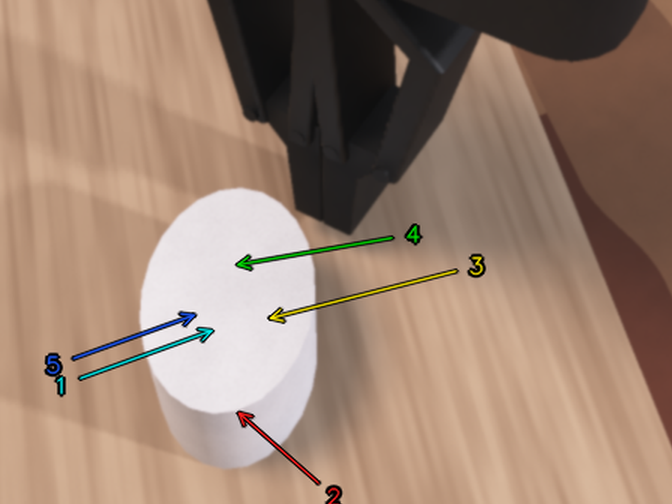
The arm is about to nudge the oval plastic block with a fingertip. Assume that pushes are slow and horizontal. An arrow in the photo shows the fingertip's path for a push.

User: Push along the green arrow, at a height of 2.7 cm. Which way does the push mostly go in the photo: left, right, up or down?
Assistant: left

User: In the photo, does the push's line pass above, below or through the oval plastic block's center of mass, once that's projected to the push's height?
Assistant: Above it

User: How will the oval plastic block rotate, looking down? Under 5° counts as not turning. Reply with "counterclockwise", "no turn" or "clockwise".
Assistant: counterclockwise
